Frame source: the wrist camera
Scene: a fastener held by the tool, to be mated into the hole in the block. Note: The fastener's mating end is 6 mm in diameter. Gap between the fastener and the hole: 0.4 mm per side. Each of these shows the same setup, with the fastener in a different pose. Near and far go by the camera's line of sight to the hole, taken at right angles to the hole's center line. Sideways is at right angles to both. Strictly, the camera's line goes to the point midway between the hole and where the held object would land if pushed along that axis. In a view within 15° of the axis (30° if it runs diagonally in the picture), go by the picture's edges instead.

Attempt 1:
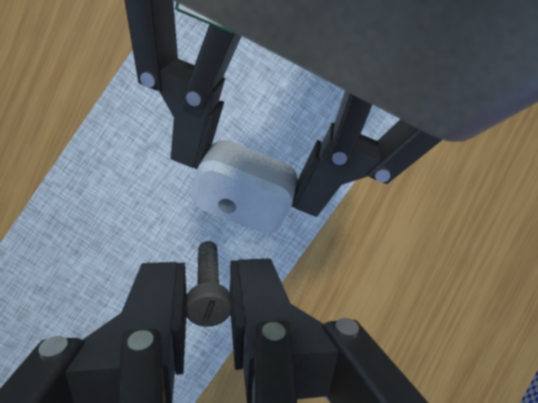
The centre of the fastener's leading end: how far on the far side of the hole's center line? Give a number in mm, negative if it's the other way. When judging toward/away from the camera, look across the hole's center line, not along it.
-4

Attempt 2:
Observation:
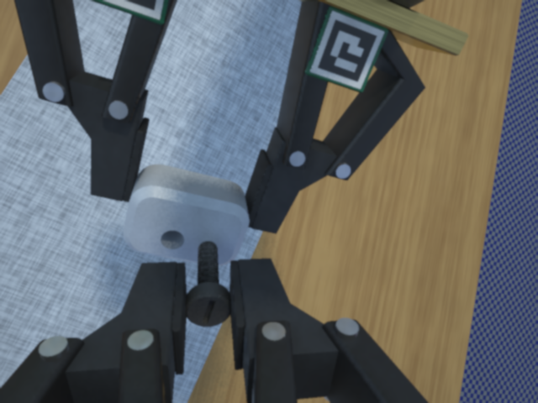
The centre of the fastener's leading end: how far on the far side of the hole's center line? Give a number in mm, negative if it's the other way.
+2

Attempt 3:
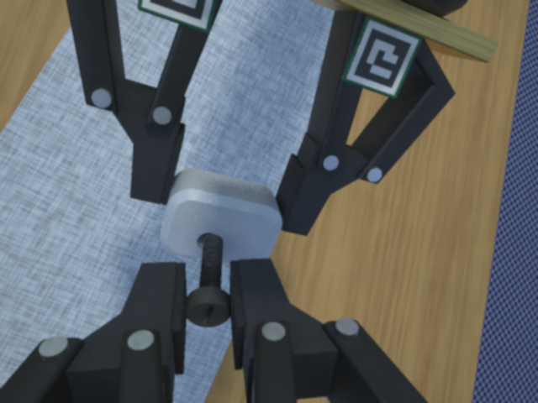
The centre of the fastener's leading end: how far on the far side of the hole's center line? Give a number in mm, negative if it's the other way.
-1

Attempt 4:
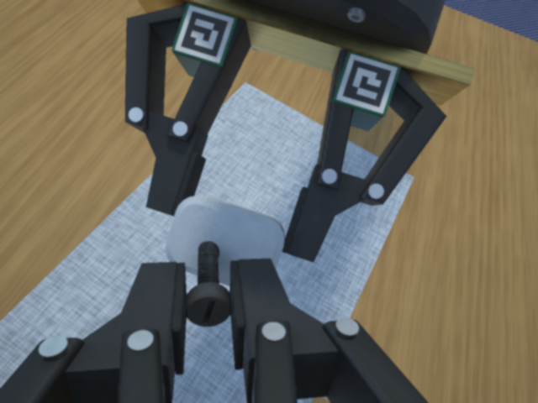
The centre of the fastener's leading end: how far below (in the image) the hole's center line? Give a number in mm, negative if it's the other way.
-1

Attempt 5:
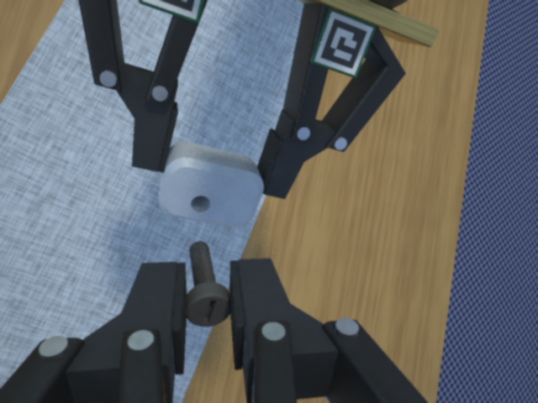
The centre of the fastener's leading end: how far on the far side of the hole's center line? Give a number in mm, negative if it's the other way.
+1

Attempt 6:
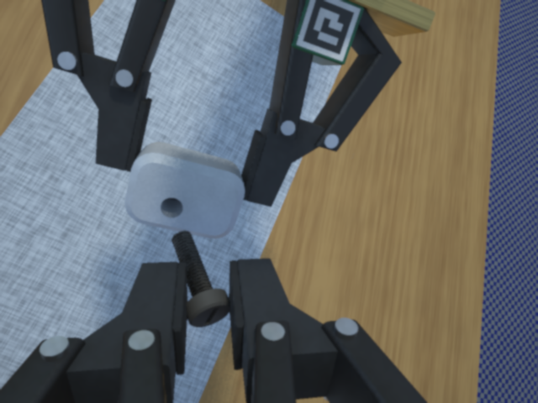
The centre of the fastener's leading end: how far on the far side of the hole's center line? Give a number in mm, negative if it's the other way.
+4

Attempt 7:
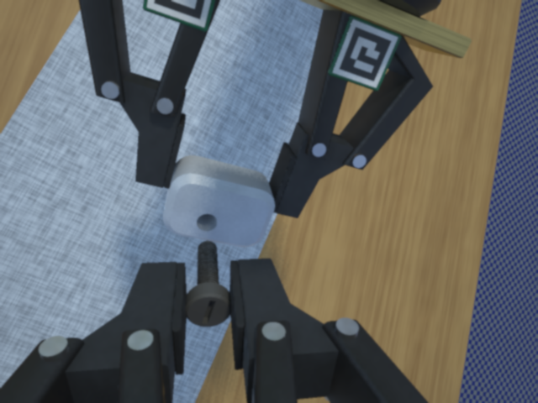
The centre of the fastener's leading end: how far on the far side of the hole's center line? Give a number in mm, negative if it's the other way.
0
